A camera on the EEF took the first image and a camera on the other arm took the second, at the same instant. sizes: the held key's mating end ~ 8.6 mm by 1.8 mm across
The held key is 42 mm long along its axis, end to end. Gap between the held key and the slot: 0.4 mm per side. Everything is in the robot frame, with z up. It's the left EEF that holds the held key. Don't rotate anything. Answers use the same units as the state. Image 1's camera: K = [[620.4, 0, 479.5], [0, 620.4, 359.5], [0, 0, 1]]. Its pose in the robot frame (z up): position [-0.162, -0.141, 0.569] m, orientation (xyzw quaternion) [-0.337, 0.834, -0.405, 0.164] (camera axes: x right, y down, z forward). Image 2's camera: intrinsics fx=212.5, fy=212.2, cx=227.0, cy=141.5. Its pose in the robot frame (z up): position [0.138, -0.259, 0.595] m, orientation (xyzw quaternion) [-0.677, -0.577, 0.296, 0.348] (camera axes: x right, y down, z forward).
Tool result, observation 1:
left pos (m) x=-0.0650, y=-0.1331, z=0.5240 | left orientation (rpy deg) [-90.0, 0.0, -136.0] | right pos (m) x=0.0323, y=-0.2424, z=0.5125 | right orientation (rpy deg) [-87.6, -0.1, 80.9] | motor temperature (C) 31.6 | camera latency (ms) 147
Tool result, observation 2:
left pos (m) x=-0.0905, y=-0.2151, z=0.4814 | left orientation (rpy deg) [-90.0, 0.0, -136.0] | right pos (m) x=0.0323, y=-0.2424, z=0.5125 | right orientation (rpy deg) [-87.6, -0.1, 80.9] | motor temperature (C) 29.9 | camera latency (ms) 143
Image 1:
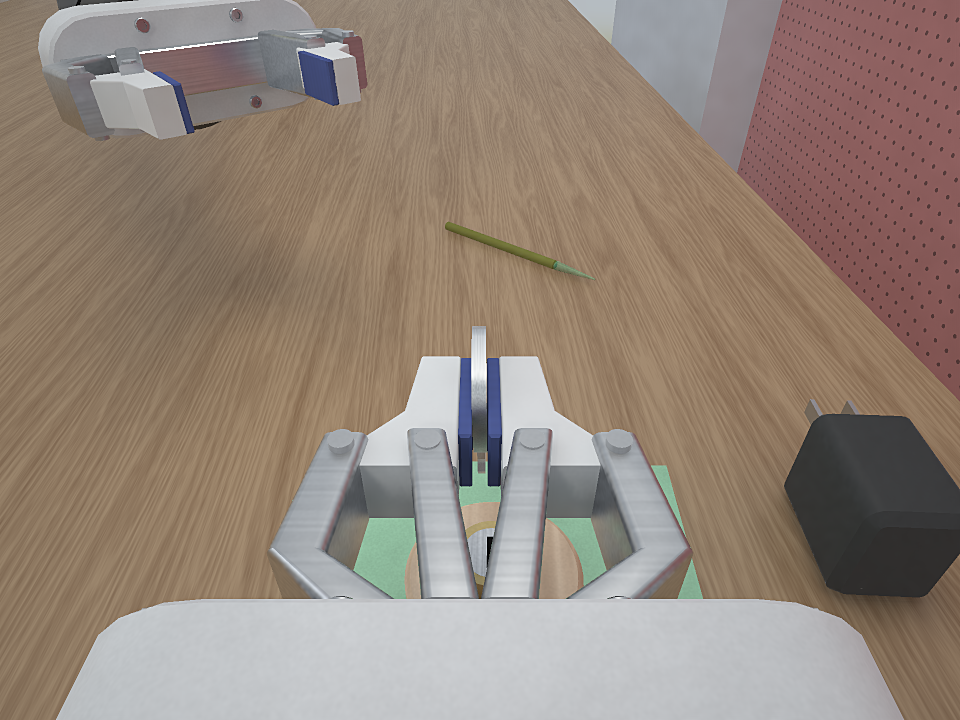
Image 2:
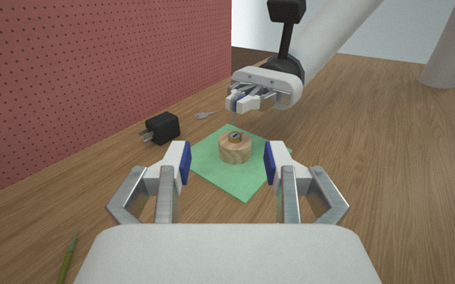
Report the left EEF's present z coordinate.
0.4814 m
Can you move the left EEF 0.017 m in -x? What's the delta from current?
x=-0.0170, y=0.0000, z=0.0000
